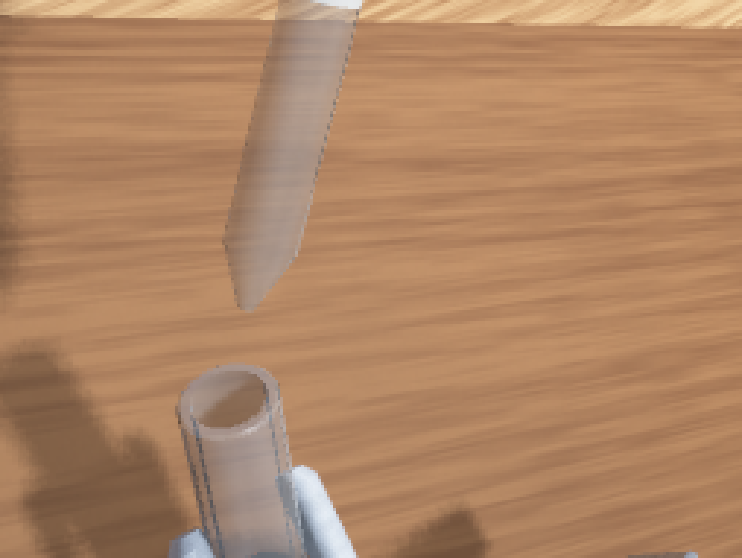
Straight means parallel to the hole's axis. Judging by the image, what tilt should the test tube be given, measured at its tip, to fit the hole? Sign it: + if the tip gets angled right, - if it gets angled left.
21°
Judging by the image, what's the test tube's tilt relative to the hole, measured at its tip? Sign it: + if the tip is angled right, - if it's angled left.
-21°
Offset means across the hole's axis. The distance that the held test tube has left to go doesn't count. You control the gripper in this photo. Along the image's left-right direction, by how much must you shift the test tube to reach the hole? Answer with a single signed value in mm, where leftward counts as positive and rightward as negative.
+4.0 mm
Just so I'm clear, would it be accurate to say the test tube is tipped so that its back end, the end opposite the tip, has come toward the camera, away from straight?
No
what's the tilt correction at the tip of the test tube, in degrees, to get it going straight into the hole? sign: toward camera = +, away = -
-8°
